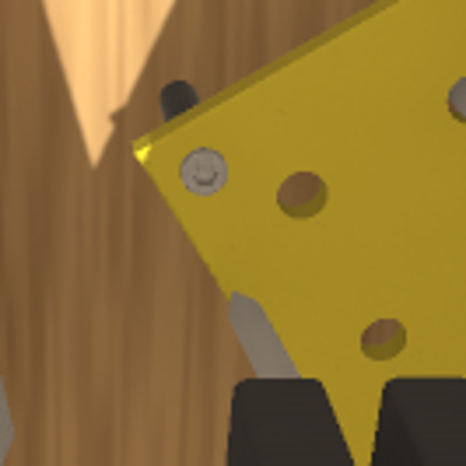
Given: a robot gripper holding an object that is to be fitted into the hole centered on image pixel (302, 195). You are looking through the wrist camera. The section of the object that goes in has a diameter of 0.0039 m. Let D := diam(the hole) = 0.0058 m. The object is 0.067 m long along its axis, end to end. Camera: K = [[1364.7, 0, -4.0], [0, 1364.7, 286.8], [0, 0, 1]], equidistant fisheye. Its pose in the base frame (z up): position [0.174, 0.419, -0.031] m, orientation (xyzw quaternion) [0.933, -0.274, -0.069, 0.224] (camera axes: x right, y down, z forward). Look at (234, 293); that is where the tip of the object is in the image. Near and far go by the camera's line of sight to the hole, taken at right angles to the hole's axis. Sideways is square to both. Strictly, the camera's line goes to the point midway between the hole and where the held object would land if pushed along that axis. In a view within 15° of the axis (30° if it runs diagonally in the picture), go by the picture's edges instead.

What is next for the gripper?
Swing the object's back end 5 degrees left and 2 degrees farther from the camera, pivoting on its leading end. Move the object 11 mm right and 8 mm closer to the camera. Then guide it straight in.

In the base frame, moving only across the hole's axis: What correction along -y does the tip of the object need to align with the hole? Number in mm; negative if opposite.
-7

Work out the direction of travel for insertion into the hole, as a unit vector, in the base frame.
[0.00, 0.00, -1.00]
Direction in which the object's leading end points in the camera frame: [-0.06, -0.39, 0.92]
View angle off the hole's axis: 26 degrees

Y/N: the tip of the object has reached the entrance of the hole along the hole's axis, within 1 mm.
Yes
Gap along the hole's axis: 0 mm
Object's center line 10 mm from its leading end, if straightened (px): (247, 335)
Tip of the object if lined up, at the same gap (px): (302, 196)
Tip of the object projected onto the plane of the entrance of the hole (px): (234, 292)
